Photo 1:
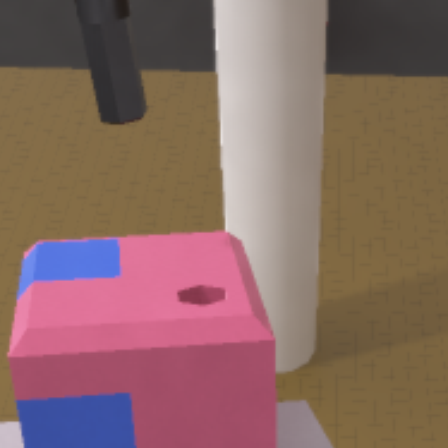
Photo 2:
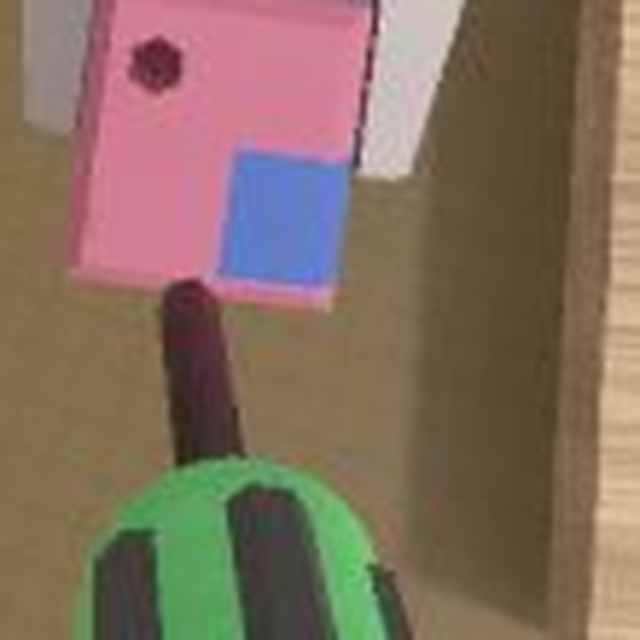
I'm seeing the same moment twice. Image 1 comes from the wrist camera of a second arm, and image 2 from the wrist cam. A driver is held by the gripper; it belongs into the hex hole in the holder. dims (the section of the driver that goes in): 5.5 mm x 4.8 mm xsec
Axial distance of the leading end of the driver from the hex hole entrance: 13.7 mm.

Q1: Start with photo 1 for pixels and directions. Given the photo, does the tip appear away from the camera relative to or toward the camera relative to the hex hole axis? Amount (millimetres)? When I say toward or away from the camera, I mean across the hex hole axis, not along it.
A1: away, 17.5 mm
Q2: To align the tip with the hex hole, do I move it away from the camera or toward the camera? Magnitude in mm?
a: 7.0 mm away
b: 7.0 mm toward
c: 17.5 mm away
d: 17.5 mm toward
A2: d
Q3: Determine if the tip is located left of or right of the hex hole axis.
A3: left
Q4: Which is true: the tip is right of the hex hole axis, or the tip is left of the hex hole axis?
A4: left
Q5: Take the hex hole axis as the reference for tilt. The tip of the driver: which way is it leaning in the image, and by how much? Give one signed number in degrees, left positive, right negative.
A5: -6°
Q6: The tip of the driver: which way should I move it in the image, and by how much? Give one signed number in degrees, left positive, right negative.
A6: 6°
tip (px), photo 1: (124, 118)
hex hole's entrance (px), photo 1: (202, 295)
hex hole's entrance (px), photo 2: (156, 65)
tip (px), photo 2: (188, 304)
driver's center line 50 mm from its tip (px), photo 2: (221, 538)
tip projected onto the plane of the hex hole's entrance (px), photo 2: (197, 256)
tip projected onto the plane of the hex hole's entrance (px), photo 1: (136, 242)
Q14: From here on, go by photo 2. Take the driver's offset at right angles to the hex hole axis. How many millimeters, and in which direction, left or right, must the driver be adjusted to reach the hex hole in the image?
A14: 7.9 mm, left
